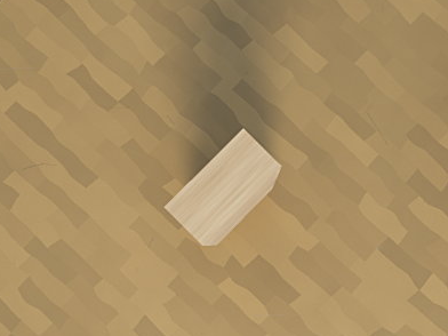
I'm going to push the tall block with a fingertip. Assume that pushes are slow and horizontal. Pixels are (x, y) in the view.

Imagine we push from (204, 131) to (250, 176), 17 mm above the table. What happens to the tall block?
It slides, and turns clockwise by about 40° (seen from above).
